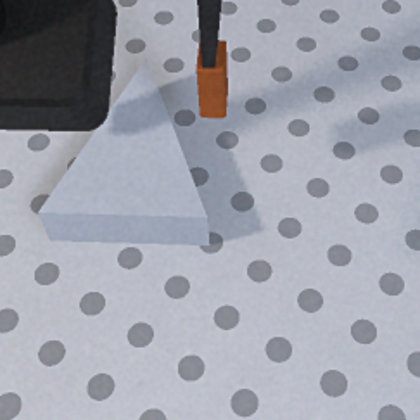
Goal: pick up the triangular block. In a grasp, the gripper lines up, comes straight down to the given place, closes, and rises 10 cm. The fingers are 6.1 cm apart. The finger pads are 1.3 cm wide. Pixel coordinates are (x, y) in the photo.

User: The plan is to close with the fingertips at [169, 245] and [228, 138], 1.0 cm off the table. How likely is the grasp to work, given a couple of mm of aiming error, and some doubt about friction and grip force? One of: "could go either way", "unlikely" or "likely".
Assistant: could go either way
